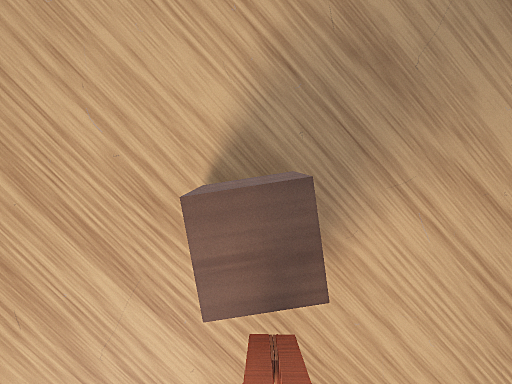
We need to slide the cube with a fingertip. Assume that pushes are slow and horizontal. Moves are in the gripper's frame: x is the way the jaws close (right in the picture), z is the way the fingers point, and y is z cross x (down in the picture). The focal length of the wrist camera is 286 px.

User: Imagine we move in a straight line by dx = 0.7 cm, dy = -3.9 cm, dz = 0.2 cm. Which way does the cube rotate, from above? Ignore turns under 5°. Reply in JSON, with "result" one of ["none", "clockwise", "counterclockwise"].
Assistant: {"result": "counterclockwise"}

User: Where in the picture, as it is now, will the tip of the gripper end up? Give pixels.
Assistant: (290, 262)

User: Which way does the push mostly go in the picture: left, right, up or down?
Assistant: up

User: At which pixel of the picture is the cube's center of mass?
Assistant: (255, 234)

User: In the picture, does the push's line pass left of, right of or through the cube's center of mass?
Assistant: Right of it
